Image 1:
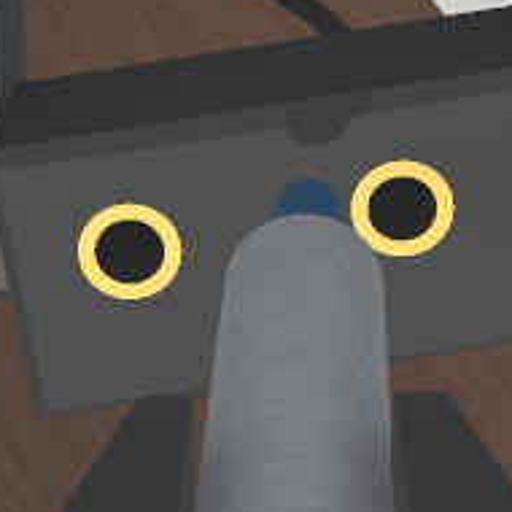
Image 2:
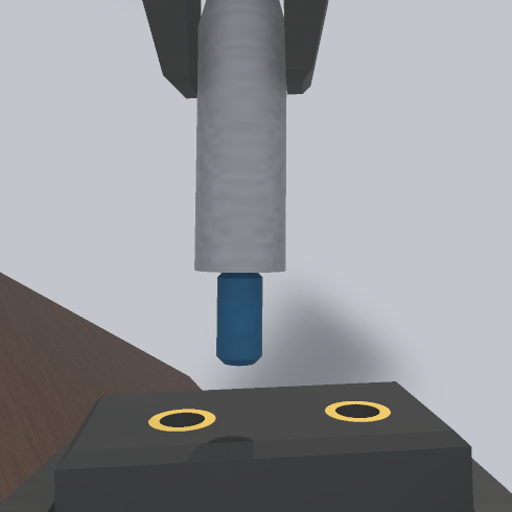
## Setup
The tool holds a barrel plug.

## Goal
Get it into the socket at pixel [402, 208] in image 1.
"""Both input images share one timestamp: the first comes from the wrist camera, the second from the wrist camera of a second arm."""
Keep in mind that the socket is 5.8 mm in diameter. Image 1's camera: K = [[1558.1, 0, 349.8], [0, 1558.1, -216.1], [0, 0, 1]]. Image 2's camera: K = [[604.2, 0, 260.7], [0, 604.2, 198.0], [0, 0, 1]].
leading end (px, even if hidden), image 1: (307, 208)
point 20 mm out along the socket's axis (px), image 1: (420, 340)
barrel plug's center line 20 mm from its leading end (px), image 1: (301, 361)
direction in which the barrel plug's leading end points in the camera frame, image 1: [-0.01, -0.23, 0.97]
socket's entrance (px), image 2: (182, 419)
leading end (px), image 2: (239, 362)
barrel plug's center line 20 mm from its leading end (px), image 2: (240, 196)
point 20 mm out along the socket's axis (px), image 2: (180, 262)
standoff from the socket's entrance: 8 mm
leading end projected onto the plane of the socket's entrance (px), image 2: (240, 431)
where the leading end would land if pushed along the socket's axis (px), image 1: (307, 162)
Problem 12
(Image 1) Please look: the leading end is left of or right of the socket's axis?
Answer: left
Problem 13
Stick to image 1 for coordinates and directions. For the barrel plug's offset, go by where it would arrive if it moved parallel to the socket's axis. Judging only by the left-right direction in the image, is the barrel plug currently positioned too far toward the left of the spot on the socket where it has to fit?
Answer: Yes
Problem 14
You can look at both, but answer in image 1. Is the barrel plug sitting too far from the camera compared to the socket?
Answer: No
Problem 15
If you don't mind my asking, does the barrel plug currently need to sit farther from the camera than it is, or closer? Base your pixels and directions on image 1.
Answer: farther
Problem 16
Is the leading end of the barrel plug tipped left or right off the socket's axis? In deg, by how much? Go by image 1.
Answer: right, 2°
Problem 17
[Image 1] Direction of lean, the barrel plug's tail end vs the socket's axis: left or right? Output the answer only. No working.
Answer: left
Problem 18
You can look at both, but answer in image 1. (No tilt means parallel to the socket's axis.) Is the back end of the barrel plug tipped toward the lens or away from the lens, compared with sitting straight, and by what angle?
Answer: Away from the lens, 2°
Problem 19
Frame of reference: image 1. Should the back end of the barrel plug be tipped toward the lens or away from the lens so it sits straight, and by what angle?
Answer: Toward the lens, 2°
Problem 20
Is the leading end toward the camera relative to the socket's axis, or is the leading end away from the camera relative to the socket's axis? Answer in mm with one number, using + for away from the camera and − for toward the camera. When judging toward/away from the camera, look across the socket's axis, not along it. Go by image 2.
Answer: -5
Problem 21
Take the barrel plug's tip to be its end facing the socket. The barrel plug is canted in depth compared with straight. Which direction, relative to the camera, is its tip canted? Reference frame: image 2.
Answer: Toward the camera
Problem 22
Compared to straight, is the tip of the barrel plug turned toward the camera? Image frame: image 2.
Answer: Yes
